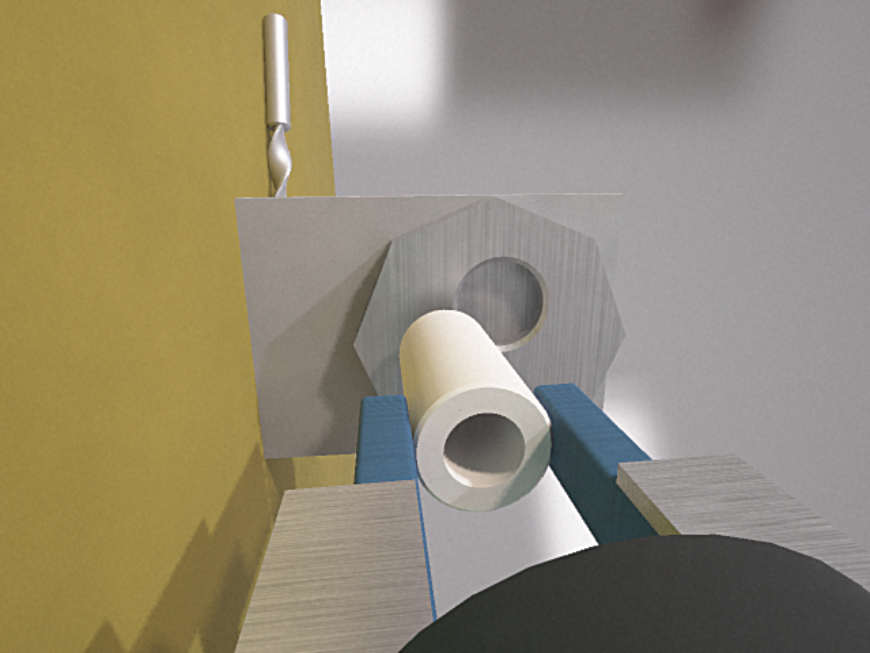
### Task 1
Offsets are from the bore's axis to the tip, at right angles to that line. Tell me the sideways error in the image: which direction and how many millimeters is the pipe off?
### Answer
Left, 25.1 mm
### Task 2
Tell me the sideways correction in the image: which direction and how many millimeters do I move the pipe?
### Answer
Right, 25.1 mm
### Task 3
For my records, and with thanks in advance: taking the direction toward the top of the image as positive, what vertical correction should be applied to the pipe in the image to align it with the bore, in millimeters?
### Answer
+16.2 mm
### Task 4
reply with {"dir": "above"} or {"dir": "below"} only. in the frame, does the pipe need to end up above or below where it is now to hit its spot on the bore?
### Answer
{"dir": "above"}
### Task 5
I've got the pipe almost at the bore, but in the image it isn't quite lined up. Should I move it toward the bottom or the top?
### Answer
top
